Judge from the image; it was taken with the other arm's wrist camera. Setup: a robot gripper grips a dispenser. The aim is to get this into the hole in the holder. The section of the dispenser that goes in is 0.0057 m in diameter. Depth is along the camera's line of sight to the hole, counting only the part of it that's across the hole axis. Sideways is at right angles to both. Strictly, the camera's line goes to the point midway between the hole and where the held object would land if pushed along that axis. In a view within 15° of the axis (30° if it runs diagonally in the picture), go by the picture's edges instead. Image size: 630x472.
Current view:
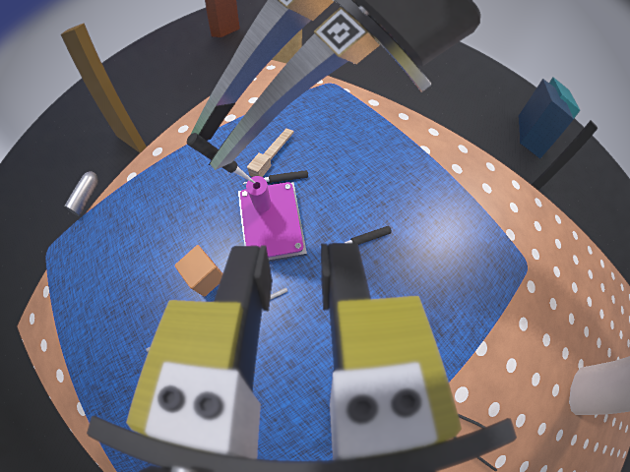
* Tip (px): (255, 183)
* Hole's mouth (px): (256, 185)
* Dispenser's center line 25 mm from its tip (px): (238, 171)
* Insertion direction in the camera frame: [-0.08, 0.23, 0.97]
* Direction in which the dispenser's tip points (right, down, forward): [0.34, 0.20, 0.92]
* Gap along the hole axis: 2.3 mm
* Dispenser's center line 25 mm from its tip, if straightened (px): (250, 169)
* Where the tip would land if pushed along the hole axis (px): (255, 184)
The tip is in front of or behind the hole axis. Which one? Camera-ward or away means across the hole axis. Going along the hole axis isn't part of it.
Behind
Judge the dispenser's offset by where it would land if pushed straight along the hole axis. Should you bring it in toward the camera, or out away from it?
In toward the camera
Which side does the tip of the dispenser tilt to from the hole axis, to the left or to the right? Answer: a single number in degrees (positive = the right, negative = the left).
23
